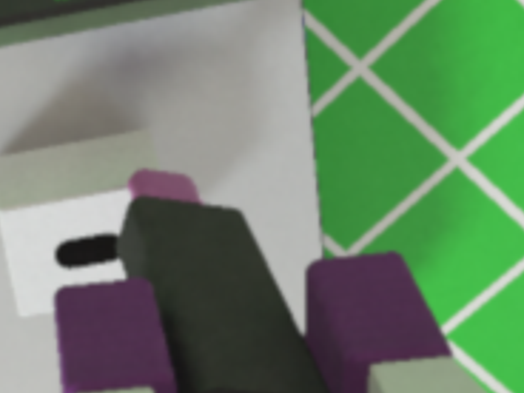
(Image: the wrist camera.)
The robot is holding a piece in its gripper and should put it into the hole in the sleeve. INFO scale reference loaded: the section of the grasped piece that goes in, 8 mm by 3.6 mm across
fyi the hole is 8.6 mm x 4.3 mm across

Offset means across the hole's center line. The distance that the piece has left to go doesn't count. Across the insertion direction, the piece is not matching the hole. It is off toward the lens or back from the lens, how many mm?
Toward the lens, 7.1 mm.
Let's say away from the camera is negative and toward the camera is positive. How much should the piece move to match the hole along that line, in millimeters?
-7.1 mm
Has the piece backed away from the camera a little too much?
No
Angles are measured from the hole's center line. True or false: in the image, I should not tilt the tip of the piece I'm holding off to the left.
True
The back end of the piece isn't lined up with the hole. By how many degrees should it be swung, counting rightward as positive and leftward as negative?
-3°
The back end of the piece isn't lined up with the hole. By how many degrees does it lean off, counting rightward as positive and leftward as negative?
+3°
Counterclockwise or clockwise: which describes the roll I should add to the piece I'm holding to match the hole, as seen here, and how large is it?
Counterclockwise, 22°.
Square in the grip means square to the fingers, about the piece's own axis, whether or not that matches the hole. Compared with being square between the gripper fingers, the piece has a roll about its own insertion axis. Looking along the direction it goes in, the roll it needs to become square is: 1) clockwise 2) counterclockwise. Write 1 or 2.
2
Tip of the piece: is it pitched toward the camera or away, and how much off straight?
Toward, 2°
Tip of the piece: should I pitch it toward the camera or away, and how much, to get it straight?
Away, 2°
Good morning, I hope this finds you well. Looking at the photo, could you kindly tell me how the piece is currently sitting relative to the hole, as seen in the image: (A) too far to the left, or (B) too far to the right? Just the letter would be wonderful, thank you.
B
